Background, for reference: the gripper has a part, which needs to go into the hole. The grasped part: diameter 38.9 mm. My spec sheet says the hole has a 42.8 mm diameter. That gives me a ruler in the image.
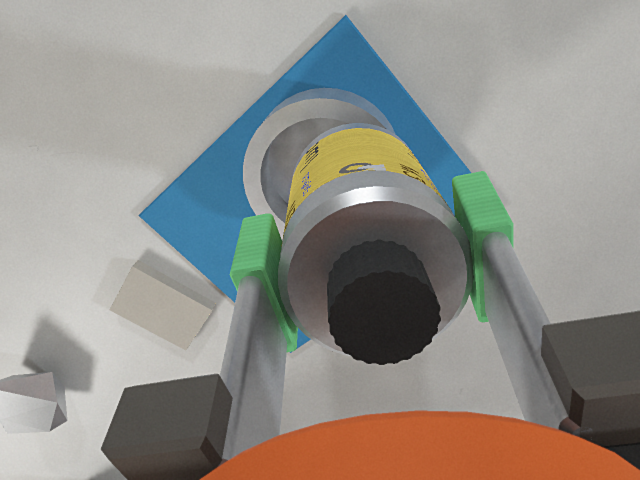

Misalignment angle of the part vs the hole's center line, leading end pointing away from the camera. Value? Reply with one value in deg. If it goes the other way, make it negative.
3

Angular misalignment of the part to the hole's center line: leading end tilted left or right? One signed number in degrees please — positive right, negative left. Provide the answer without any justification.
-5

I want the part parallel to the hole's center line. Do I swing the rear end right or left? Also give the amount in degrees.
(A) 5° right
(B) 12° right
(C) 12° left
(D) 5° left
D

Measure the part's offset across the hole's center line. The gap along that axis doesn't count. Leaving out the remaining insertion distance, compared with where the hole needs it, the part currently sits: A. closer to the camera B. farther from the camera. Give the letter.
A

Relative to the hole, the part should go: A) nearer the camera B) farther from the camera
B
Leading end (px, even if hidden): x=355, y=185
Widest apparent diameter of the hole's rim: 125 px
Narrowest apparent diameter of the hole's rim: 118 px
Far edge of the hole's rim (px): x=315, y=236
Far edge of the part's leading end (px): x=347, y=236
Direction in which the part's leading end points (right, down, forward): [0.00, -0.42, 0.91]
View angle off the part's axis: 19°
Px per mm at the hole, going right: 2.9
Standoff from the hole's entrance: 15.4 mm
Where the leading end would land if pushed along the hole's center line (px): x=356, y=168
